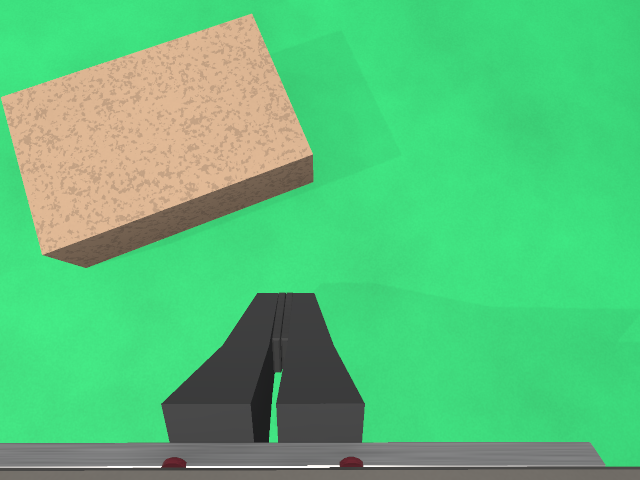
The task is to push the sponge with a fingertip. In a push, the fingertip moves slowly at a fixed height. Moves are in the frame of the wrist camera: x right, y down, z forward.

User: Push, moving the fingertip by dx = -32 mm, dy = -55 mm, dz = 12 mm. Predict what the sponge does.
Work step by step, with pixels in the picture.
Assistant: The push goes from (286, 307) to (204, 155).
In the picture, it goes mostly up.
The center of mass is at (168, 142).
The push's line passes right of the center of mass.
Pushing up, right of the center of mass, turns it counterclockwise.
Answer: It slides, and turns counterclockwise by about 5° (seen from above).
